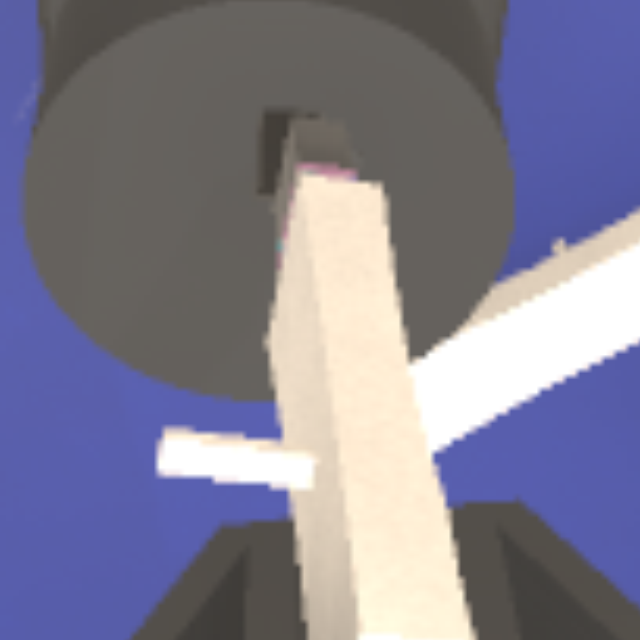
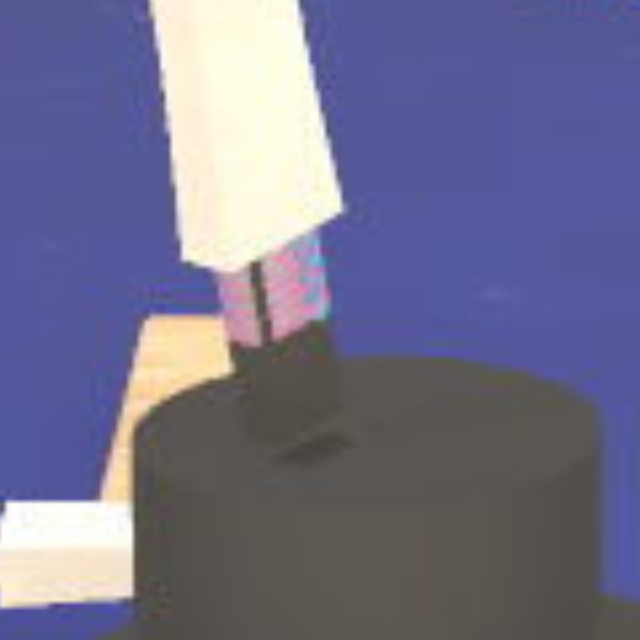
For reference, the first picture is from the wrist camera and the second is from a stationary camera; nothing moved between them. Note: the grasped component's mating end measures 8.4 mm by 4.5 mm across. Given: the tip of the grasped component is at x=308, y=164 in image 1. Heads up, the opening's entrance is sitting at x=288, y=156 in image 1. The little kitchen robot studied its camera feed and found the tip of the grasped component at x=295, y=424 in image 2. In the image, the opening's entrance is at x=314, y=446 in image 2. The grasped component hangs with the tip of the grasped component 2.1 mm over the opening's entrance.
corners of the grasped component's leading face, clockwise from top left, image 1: x=291, y=116, x=342, y=123, x=325, y=210, x=275, y=203
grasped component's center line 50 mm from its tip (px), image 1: x=359, y=506
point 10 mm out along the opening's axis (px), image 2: x=313, y=341
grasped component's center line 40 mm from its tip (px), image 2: x=226, y=15
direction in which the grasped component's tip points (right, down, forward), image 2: [0.08, 0.93, 0.35]
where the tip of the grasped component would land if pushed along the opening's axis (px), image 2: x=295, y=445
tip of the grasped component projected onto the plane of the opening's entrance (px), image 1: x=308, y=150
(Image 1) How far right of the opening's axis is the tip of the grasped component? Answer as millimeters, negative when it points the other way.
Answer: +2
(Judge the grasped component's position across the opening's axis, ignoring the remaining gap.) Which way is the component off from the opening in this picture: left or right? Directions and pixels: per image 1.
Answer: right
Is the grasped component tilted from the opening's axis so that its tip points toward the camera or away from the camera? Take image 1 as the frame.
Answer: away
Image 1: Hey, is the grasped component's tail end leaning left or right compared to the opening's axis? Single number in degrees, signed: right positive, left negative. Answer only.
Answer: +2.5
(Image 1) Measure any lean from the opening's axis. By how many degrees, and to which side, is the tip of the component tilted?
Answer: 2.5° to the left
